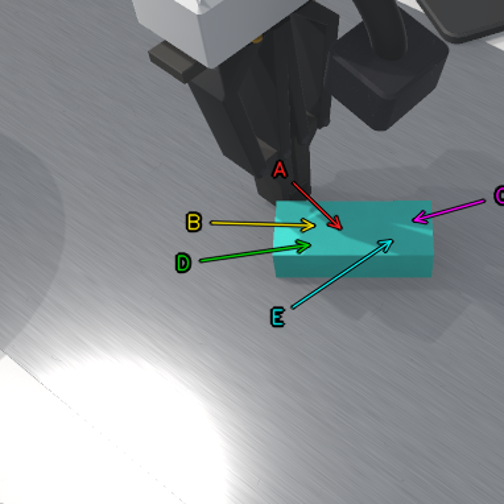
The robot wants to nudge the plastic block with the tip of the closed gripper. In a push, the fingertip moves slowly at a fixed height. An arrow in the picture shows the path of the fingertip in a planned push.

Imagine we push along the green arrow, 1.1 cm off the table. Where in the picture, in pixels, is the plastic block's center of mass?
(353, 239)

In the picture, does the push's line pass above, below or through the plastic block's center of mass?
Through it

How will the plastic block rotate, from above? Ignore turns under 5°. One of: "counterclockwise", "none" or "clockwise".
none
